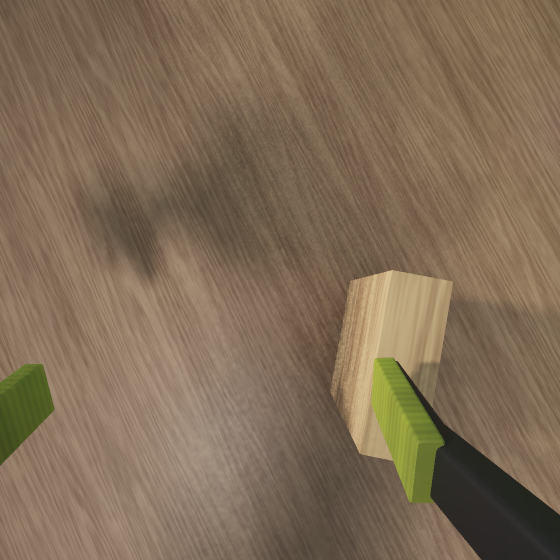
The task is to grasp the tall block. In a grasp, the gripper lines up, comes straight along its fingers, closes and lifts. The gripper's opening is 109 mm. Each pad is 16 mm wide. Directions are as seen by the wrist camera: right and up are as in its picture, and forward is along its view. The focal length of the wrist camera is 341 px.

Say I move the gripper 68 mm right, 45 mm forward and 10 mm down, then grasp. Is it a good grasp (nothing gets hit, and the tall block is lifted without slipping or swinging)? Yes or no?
Yes

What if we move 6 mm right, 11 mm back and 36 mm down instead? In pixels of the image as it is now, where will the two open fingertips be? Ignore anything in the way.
(46, 514) and (403, 510)

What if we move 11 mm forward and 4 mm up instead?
(69, 368) and (364, 363)

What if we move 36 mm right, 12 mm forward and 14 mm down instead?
(166, 413) and (460, 409)
